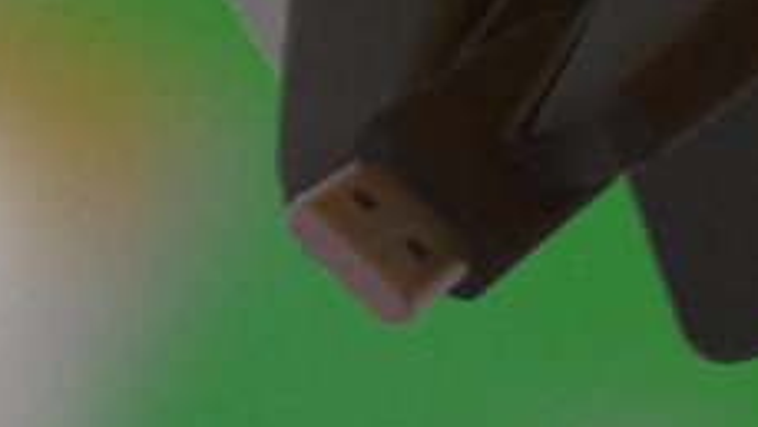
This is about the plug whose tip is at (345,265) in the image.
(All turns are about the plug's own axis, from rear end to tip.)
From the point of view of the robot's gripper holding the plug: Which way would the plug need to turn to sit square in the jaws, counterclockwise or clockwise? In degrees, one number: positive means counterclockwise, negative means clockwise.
+28
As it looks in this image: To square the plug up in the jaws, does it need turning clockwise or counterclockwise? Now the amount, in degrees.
clockwise, 28 degrees
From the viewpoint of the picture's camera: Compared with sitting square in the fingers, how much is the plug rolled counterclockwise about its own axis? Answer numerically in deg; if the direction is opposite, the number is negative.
+28
